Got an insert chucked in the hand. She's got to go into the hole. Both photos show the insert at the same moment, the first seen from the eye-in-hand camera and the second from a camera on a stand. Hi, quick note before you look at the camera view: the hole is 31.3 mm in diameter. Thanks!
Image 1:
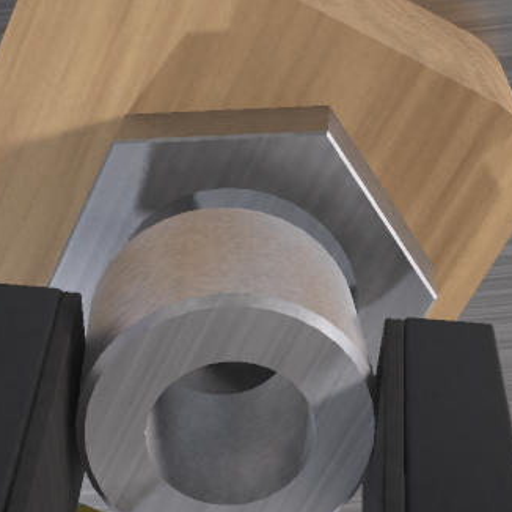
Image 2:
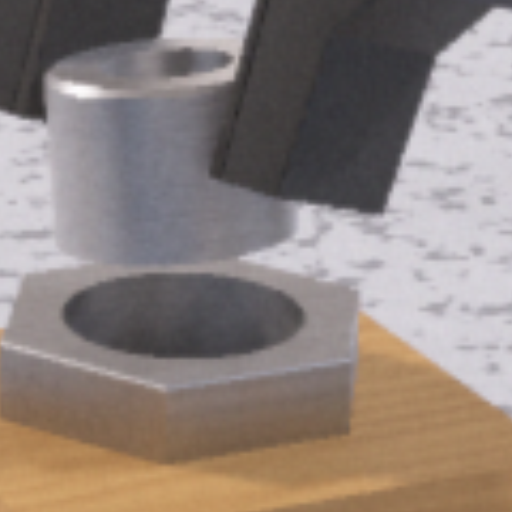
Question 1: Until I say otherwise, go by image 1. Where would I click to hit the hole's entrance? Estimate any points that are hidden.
(234, 305)
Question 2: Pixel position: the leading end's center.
(222, 331)
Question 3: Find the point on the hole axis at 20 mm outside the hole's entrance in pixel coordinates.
(220, 385)
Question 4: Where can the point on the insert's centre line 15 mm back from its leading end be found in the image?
(228, 398)
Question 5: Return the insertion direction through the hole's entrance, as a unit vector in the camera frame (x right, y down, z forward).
[0.04, -0.47, 0.88]
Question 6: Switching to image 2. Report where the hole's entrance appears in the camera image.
(183, 314)
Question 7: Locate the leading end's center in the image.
(177, 233)
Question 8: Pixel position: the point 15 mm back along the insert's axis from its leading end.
(170, 117)
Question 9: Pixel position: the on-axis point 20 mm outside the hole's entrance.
(188, 165)
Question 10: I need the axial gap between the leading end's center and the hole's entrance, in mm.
12
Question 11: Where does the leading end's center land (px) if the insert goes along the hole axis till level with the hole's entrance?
(174, 320)
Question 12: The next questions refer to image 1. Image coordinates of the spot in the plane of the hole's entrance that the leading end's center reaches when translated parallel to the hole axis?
(230, 288)
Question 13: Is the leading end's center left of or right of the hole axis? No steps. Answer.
left
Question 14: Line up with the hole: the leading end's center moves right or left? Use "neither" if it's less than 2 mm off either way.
neither
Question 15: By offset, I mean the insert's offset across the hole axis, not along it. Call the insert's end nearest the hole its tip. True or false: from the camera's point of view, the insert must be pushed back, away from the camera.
True
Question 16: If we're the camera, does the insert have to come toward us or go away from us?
away from us
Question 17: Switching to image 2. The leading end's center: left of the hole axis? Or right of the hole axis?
left
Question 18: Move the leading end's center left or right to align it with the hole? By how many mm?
1 mm right
